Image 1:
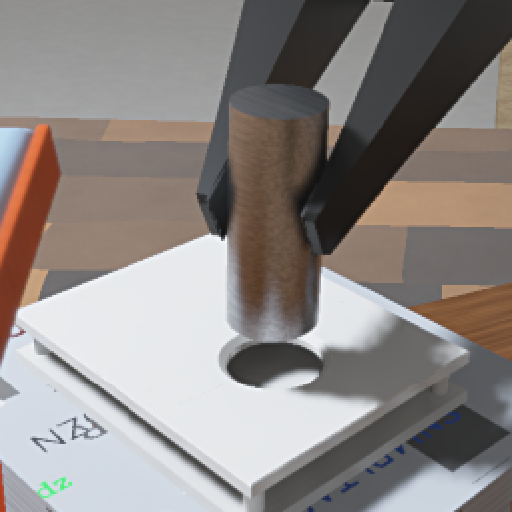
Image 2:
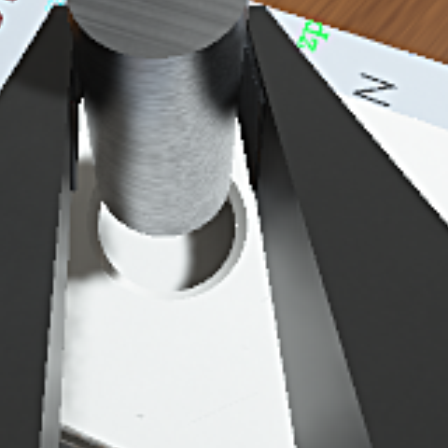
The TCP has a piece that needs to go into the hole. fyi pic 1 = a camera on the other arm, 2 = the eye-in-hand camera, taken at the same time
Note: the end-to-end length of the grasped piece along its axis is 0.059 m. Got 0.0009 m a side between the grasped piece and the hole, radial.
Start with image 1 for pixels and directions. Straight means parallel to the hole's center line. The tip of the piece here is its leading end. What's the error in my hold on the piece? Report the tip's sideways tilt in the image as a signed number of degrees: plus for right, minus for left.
-2°
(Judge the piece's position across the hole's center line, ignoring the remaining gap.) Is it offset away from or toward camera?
Toward
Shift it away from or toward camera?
Away
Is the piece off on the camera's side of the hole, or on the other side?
the camera's side
